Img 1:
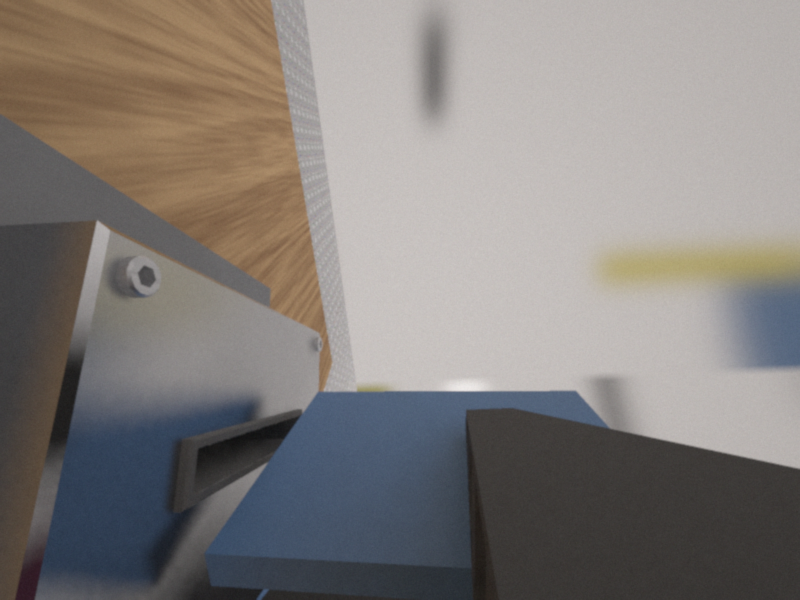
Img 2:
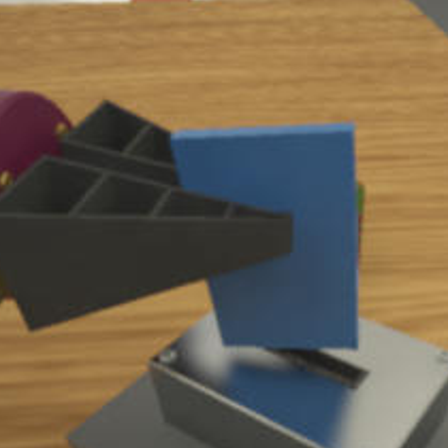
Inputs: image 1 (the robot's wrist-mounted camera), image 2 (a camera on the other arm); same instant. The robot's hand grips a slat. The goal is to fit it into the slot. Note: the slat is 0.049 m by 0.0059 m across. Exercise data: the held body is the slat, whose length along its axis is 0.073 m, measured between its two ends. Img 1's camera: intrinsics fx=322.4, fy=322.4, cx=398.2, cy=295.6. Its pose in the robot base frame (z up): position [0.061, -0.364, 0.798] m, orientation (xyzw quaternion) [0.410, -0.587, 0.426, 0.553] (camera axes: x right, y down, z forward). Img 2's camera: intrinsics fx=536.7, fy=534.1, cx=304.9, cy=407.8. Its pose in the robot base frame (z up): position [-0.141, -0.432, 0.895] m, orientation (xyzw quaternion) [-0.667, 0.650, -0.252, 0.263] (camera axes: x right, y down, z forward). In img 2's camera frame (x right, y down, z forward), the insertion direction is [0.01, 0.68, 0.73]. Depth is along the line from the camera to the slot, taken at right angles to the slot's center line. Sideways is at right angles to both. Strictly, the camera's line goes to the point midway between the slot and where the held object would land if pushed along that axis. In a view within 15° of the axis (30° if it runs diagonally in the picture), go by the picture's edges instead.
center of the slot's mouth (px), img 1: [265, 441]
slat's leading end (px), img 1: [281, 457]
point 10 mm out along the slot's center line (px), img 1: [307, 440]
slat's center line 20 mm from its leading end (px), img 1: [369, 458]
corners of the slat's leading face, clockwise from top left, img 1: [317, 391], [319, 409], [209, 585], [203, 553]
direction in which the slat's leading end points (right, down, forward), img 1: [-0.99, 0.03, 0.11]
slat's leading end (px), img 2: [290, 343]
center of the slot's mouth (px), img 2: [300, 351]
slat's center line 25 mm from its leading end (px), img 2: [282, 284]
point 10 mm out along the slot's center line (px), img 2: [299, 329]
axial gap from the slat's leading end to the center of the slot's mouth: 4.7 mm
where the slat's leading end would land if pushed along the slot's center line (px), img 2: [290, 353]
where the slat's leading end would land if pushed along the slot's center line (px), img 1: [260, 457]
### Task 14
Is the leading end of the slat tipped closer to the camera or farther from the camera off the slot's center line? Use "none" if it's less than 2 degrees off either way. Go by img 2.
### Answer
none
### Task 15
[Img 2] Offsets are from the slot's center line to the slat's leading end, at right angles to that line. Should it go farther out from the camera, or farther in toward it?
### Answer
Farther out from the camera, 1.2 mm.
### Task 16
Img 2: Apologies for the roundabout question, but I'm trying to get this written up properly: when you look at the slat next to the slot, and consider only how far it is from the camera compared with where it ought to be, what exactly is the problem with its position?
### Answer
It's too close to the camera
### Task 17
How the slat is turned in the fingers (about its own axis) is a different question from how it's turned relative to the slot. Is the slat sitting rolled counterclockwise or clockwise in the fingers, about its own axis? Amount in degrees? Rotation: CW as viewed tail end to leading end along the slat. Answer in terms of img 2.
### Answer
0 degrees
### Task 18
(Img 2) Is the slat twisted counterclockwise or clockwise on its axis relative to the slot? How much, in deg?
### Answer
26 degrees counterclockwise
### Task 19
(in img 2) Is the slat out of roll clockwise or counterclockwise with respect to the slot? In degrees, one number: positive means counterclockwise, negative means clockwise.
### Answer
26
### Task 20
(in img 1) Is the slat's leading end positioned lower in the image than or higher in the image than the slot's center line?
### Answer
lower
